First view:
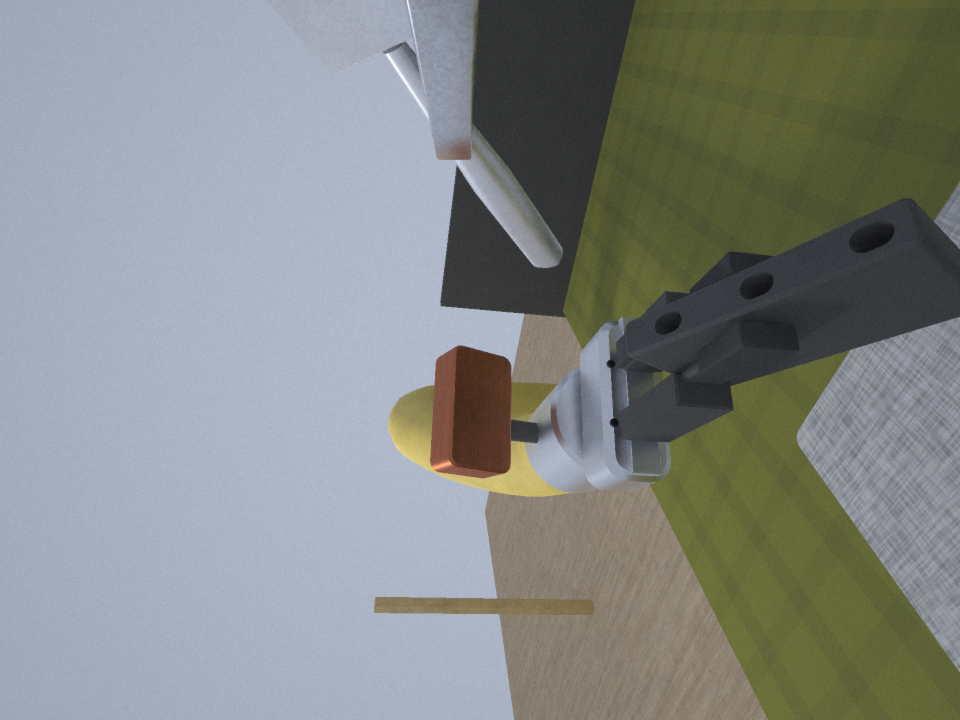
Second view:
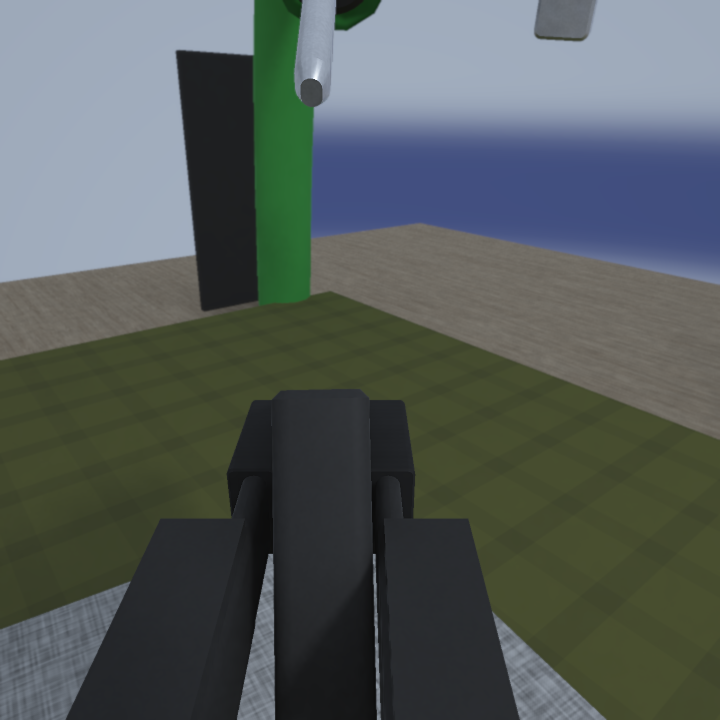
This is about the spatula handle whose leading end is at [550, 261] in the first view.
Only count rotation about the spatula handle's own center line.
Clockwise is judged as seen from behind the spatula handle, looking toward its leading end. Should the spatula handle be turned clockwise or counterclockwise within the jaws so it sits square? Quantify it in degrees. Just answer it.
clockwise, 0.1°
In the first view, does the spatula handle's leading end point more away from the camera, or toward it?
away
